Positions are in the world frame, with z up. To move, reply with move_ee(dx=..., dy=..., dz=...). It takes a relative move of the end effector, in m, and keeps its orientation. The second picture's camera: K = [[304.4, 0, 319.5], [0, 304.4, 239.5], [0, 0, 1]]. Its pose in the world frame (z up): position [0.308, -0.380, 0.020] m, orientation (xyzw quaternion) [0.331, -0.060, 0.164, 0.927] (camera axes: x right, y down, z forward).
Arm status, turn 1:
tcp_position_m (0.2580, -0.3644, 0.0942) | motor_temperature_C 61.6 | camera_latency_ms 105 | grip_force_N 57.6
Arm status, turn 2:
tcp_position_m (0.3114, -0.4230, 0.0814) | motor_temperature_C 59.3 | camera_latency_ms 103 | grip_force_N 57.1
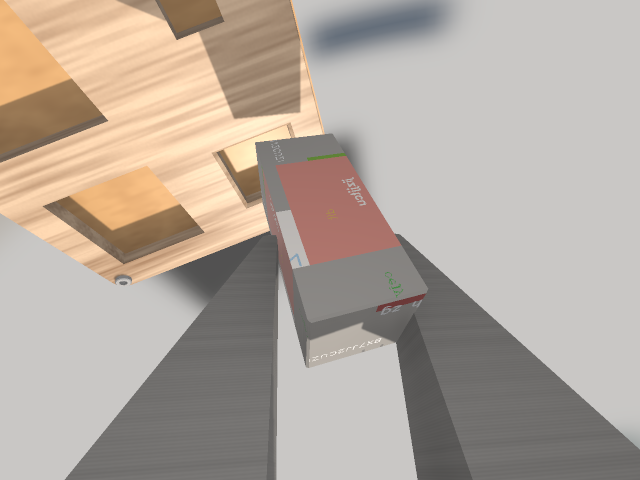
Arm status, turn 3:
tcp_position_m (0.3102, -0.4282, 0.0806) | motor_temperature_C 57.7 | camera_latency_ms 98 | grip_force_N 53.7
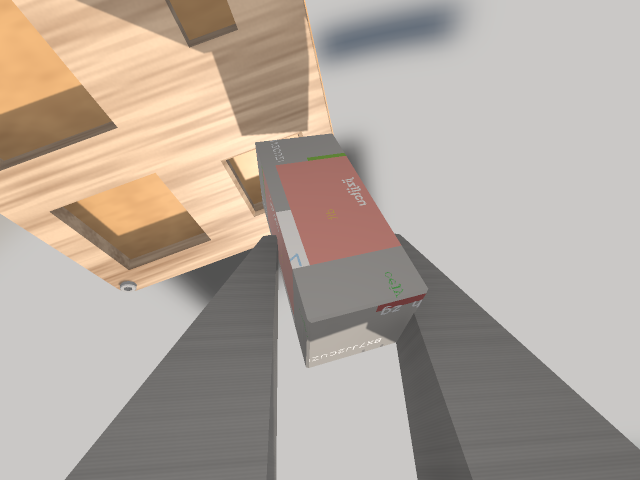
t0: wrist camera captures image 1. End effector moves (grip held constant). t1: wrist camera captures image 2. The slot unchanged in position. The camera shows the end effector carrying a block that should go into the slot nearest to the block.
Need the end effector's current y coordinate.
-0.4282 m
